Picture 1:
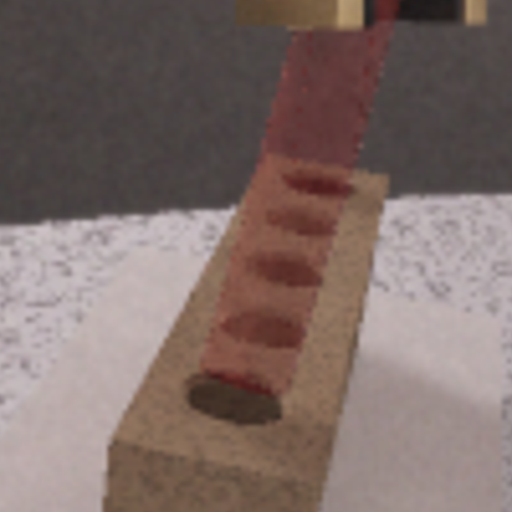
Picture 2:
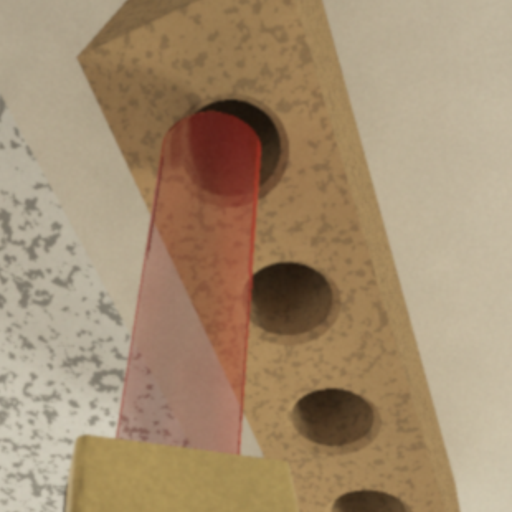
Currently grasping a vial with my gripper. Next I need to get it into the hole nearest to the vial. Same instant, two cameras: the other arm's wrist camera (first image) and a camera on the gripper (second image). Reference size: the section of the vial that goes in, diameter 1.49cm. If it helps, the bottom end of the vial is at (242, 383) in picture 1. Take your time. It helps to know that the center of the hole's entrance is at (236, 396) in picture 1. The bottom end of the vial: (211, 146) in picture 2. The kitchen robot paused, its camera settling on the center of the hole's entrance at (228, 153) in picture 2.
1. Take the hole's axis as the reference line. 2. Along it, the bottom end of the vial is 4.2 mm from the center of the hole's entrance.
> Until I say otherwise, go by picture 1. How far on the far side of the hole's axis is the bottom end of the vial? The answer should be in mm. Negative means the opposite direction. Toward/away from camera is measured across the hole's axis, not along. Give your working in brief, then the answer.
Picture 1: tip at (242, 383), hole at (236, 396)
Picture 2: tip at (211, 146), hole at (228, 153)
Let g be the gap along the axis, d the offset away from picture 1's camera, and s the offset to the right in picture 1
s ≈ 0.6 mm
In picture 1 it looks 2.1 mm out along the axis: 0.89 g + 0.46 d = 2.1
In picture 2 it looks -2.8 mm across the axis (right is positive): 0.65 d - 0.76 s = -2.8
Solving: g = 4.2 mm, d = -3.6 mm
So: -3.6

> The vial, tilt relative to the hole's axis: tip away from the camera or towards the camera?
towards

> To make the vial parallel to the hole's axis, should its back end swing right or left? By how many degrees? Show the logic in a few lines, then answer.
Tip at (242, 383)
50 mm back along its center line: (327, 86)
If it were straight, that would be at (285, 83)
The difference has a component of 44.2 px right
At about 6.58 px/mm, that's 44.2 / 6.58 = 6.7 mm
Its back end leans asin(6.7 / 50) = 8° that way, so its tip points left
So: left, 8°

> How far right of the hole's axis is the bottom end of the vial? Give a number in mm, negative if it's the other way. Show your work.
Tip at (242, 383), hole at (236, 396)
Gap along the axis ≈ 4.2 mm
Pushed straight in, it lands at (239, 406)
Its miss has a component of 3.9 px right
Scale that way ≈ 6.08 px/mm
Offset = 3.9 / 6.08 = 0.6 mm
So: 0.6
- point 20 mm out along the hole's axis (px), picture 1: (253, 285)
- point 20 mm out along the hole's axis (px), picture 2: (212, 212)
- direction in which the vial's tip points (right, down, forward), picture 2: [0.15, -0.87, 0.47]
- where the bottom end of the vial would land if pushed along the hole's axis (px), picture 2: (214, 135)

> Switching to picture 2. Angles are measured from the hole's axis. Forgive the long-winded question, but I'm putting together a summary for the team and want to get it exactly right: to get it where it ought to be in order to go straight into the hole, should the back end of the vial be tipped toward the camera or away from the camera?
Toward
